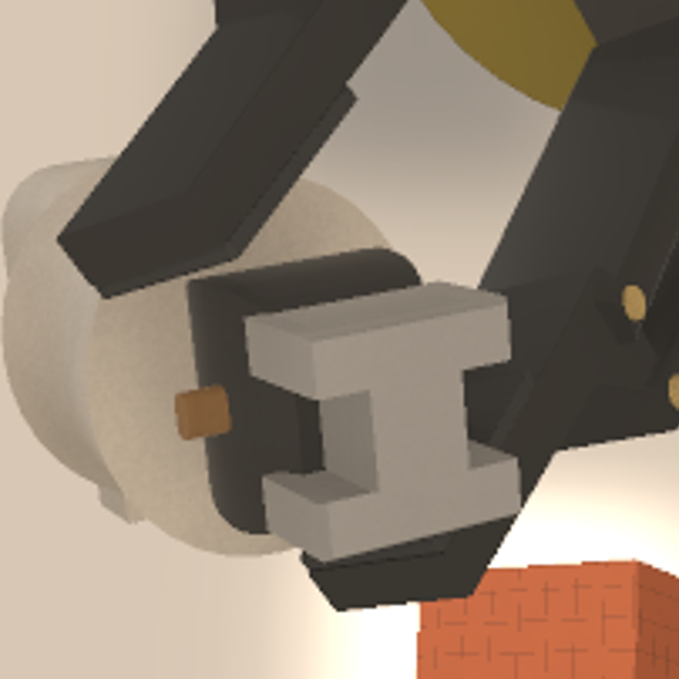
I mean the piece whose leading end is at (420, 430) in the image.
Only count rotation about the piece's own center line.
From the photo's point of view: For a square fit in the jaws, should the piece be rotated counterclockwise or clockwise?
counterclockwise
